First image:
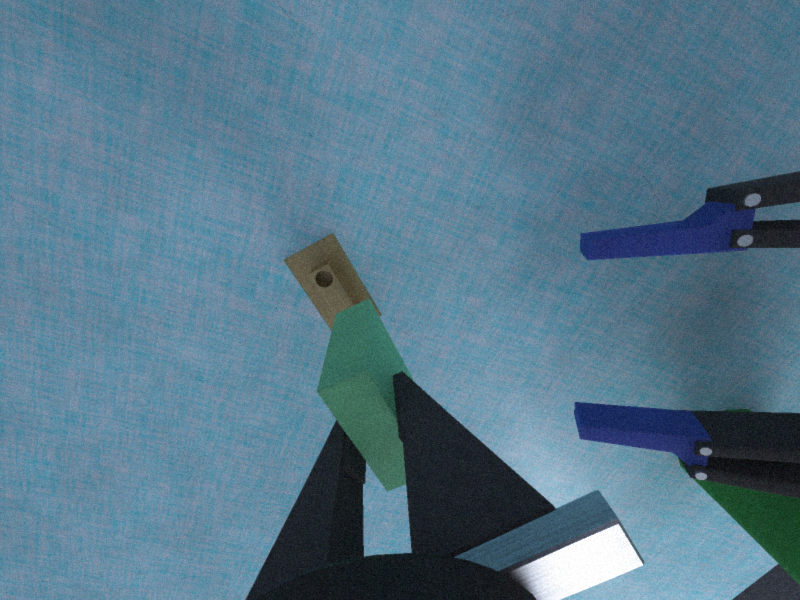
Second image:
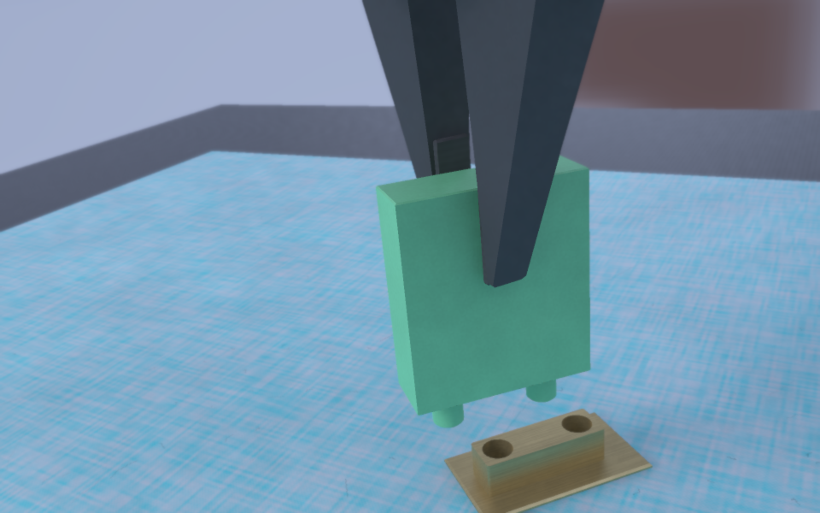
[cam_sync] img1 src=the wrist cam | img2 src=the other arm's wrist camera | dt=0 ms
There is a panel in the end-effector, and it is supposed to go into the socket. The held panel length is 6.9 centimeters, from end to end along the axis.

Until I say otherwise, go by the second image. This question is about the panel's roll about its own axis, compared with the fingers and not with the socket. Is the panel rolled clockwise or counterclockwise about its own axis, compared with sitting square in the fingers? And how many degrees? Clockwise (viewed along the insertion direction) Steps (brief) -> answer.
Across its tip, its midline runs from (434, 423) to (554, 391)
Square in the fingers, that would run from (438, 429) to (549, 387)
So it's rolled about 9° clockwise
=> Clockwise, 9°
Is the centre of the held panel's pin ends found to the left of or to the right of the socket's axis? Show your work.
Tip at (495, 407), socket at (537, 436)
Gap along the axis ≈ 26.1 mm
Pushed straight in, it lands at (500, 480)
Its miss has a component of 39.5 px left
Scale that way ≈ 3.23 px/mm
Offset = 39.5 / 3.23 = 12.2 mm
=> Left
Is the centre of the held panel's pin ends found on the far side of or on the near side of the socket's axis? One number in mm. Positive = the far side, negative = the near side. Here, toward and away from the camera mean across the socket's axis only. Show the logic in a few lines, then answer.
The second image: tip at (495, 407), socket at (537, 436)
The first image: tip at (376, 338), socket at (337, 299)
Let g be the gap along the axis, d the offset away from the second image's camera, and s the offset to the right in the second image
s ≈ -12.3 mm
In the second image it looks 8.0 mm out along the axis: 0.81 g + 0.59 d + 0.02 s = 8.0
In the first image it looks 24.4 mm across the axis (right is positive): -0.95 d - 0.31 s = 24.4
Solving: g = 26.0 mm, d = -21.7 mm
=> -21.7
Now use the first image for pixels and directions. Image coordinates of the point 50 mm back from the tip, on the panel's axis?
(377, 400)
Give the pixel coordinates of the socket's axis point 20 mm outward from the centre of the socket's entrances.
(333, 314)
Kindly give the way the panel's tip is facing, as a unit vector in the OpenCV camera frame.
[-0.05, -0.39, 0.92]
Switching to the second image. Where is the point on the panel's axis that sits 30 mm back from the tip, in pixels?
(489, 314)
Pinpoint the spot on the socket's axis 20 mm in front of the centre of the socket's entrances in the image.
(535, 383)
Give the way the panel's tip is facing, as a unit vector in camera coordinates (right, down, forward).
[0.10, 0.92, 0.37]
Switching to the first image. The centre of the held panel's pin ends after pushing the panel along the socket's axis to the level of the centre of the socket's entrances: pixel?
(375, 316)
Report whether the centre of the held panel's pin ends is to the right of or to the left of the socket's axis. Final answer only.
Right
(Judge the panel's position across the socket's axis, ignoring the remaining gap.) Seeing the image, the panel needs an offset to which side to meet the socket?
The left
